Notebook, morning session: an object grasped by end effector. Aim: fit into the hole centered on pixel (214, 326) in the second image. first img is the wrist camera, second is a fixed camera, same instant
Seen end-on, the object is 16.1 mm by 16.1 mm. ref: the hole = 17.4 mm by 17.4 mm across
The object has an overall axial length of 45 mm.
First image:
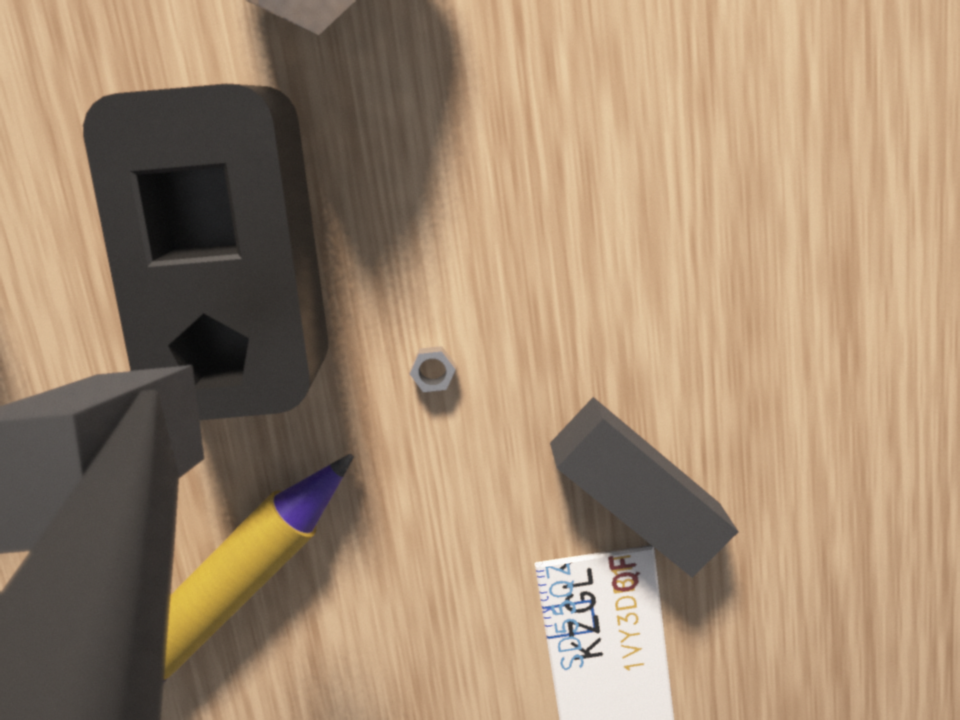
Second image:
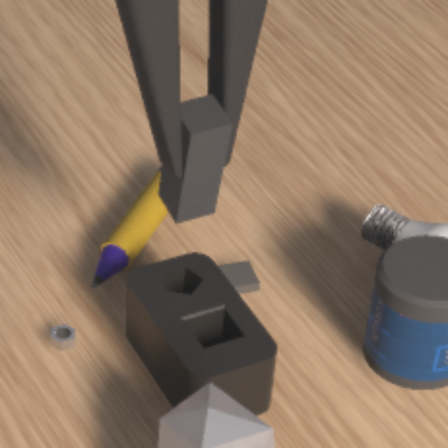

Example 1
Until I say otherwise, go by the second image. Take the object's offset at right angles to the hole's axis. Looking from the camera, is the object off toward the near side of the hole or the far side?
Far side
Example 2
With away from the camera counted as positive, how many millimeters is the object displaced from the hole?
26 mm
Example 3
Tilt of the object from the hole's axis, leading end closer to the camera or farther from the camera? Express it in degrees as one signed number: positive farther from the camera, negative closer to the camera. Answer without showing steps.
8
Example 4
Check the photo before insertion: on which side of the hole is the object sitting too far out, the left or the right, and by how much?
The left, 14 mm
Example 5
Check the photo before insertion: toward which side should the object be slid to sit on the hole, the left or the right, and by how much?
The right, 14 mm
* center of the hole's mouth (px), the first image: (186, 215)
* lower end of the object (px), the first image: (151, 416)
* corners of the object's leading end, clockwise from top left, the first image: (96, 374), (192, 365), (204, 459), (110, 467)
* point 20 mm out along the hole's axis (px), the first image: (154, 229)
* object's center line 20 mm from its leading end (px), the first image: (101, 442)
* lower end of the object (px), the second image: (186, 203)
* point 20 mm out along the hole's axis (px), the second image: (217, 286)
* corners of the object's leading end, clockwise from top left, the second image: (157, 194), (196, 184), (214, 213), (176, 224)
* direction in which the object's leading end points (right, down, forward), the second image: [-0.06, 0.57, 0.82]
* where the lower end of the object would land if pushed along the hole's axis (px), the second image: (181, 280)
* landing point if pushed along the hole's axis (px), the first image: (209, 356)
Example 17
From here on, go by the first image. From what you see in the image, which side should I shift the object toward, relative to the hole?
The left
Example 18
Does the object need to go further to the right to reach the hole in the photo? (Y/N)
N
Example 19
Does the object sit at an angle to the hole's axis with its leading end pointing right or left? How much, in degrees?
1° right
